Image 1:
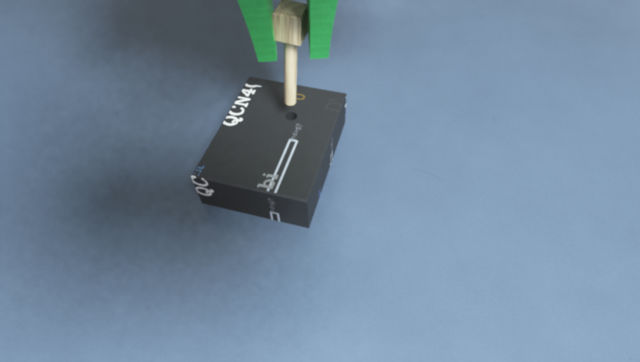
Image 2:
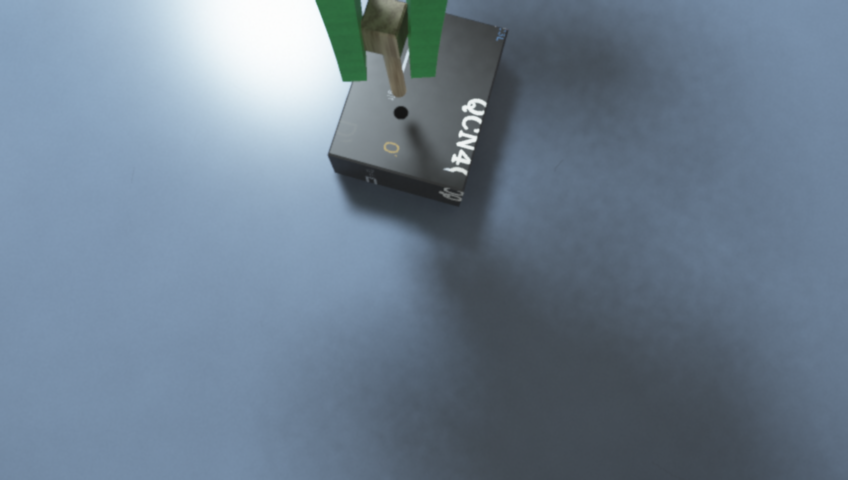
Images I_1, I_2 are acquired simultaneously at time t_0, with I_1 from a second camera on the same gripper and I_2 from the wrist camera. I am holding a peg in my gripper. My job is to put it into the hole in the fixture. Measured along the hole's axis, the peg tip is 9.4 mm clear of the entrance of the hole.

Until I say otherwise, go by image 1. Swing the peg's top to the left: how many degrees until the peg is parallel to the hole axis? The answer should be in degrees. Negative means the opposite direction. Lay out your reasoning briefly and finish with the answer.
Tip at [290, 101]
30 mm back along its center line: [291, 25]
If it were straight, that would be at [283, 26]
The difference has a component of 7.7 px to the right
At about 3.33 px/mm, that's 7.7 / 3.33 = 2.3 mm
Its top leans asin(2.3 / 30) = 4° that way, so its tip points to the left
Answer: 4
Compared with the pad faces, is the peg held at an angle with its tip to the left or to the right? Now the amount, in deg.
left, 4 degrees
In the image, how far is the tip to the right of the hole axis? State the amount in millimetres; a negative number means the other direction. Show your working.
Tip at [290, 101], hole at [291, 116]
Gap along the axis ≈ 9.4 mm
Pushed straight in, it lands at [292, 120]
Its miss has a component of 0.4 px to the right
Scale that way ≈ 2.66 px/mm
Offset = 0.4 / 2.66 = 0.2 mm
Answer: 0.2
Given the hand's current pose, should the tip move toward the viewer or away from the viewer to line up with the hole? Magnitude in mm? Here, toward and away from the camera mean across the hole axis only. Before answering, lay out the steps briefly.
Image 1: tip at [290, 101], hole at [291, 116]
Image 2: tip at [399, 90], hole at [400, 112]
Let g be the gap along the axis, d the offset away from image 1's camera, and s the offset to the right in image 1
s ≈ 0.1 mm
In image 1 it looks 5.1 mm out along the axis: 0.72 g + 0.69 d = 5.1
In image 2 it looks 6.1 mm out along the axis: 0.42 g - 0.91 d - 0.05 s = 6.1
Solving: g = 9.4 mm, d = -2.4 mm
Answer: away, 2.4 mm
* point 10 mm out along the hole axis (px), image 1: [289, 95]
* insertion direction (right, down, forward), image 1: [0.01, 0.61, 0.79]
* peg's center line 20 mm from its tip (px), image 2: [390, 53]
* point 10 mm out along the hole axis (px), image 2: [400, 97]
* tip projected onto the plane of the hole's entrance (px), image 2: [399, 105]
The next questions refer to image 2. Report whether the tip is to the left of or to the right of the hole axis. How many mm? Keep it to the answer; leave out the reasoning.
left, 0.3 mm
